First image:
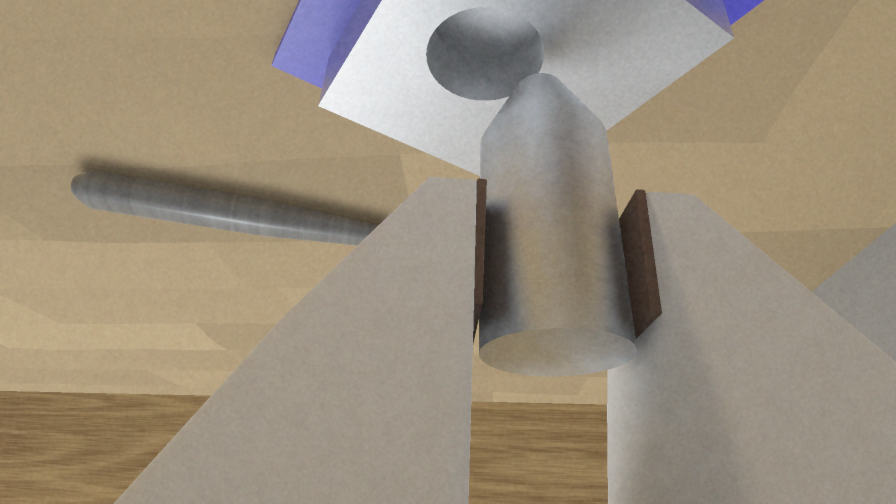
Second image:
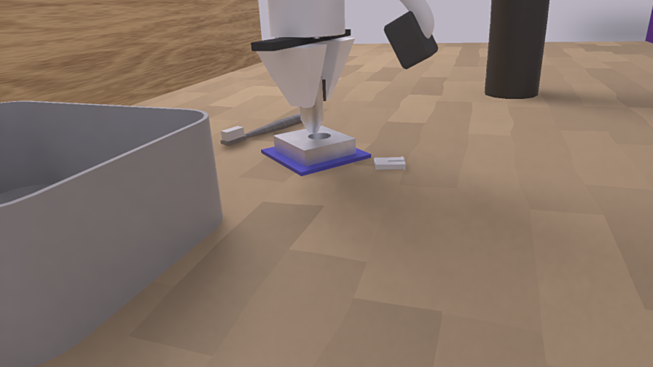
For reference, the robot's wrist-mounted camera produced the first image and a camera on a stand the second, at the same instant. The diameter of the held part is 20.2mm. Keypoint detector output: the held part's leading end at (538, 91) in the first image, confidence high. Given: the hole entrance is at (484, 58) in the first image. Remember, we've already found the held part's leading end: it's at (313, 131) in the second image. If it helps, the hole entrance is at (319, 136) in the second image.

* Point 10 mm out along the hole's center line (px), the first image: (483, 100)
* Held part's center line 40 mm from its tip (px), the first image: (552, 307)
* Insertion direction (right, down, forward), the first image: [0.05, -0.88, 0.48]
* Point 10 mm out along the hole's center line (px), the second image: (318, 125)
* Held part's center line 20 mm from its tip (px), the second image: (311, 109)
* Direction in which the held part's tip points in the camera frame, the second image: [0.05, 0.92, 0.40]
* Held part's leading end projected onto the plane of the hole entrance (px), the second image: (313, 138)
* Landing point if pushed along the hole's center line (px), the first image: (537, 65)
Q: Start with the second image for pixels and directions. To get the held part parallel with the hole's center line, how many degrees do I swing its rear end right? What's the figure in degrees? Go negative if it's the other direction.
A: +0.4
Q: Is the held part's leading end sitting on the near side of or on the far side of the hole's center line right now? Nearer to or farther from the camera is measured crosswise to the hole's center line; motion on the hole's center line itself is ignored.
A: Near side
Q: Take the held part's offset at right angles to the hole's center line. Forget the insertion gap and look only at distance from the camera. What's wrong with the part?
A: Too close to the camera.
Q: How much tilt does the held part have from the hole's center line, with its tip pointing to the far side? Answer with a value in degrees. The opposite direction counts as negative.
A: +0.9
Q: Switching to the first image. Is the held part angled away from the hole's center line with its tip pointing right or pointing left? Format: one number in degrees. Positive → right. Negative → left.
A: -1.0
